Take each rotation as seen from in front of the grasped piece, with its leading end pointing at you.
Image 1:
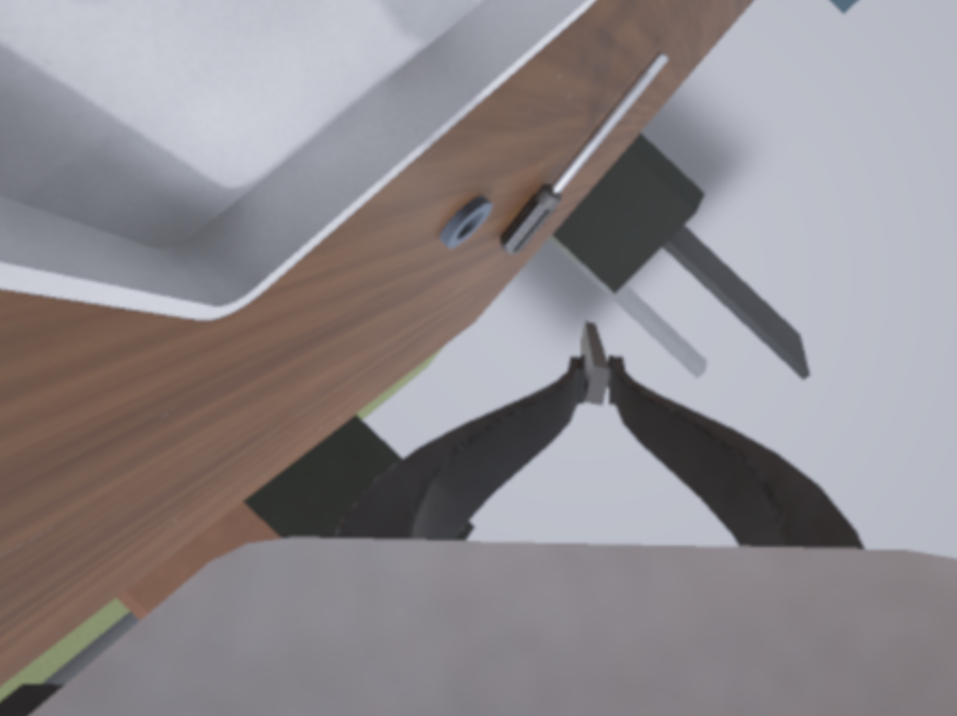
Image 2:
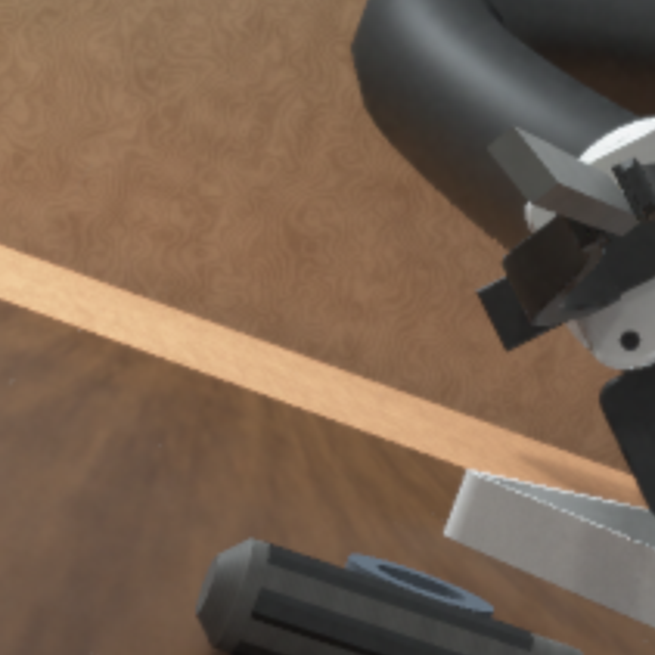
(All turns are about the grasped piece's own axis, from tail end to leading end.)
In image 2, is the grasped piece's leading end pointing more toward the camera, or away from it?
toward
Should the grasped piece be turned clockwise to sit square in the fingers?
yes
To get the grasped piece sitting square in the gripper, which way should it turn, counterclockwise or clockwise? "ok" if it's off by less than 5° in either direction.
clockwise
